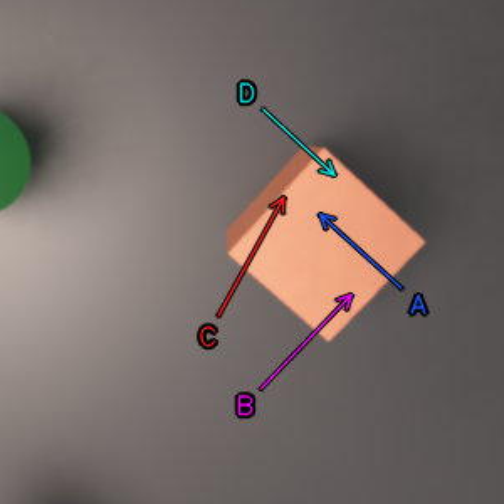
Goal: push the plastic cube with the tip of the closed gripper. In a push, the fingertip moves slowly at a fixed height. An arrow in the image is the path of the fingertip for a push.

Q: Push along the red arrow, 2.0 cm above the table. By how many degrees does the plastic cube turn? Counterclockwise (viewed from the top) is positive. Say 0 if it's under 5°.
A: -46
